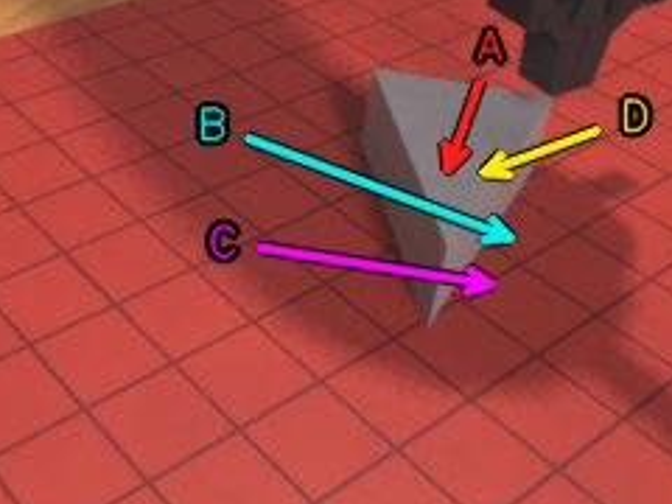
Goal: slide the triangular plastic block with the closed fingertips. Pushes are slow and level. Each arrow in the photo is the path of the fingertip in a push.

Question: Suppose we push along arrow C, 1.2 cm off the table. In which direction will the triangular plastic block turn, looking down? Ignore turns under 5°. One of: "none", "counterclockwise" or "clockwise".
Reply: counterclockwise
